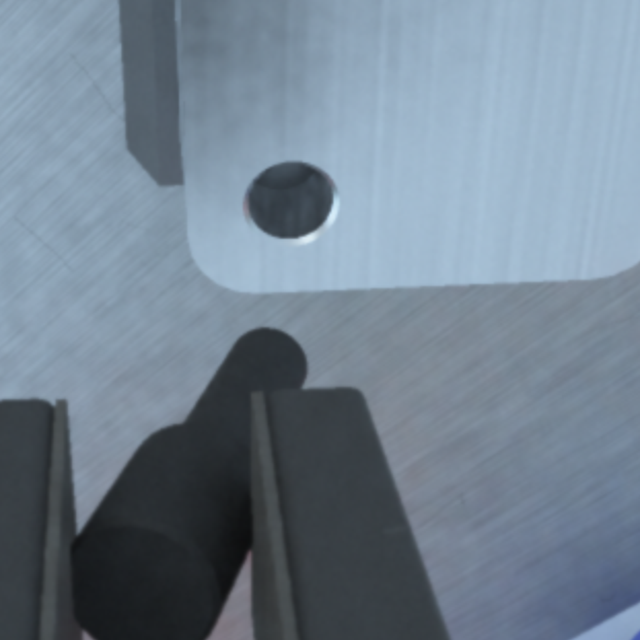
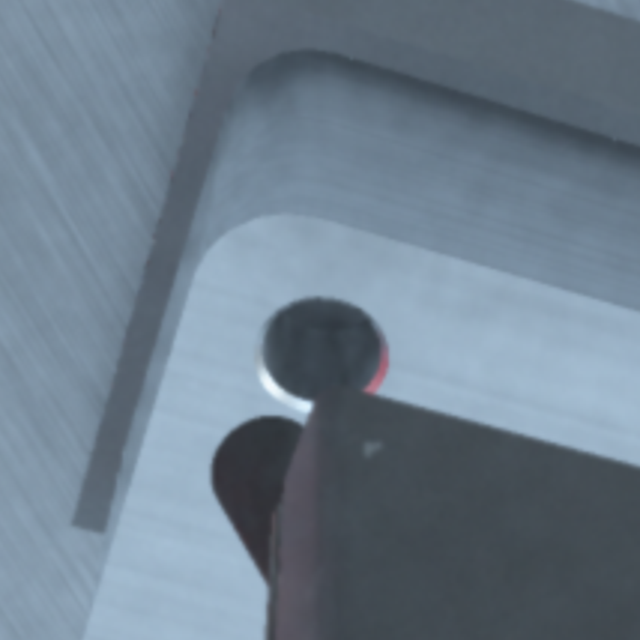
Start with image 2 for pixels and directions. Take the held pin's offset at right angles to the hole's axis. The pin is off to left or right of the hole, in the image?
Left
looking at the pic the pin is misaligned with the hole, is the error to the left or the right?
to the left
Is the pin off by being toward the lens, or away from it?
Toward the lens, 5 mm.
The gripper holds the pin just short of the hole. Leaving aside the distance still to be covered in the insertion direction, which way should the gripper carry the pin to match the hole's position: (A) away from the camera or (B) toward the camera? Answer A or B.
A
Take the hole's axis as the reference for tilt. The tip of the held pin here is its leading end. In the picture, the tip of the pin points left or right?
left
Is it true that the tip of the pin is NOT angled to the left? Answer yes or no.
no
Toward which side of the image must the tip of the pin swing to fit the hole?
Right
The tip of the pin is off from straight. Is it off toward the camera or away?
away
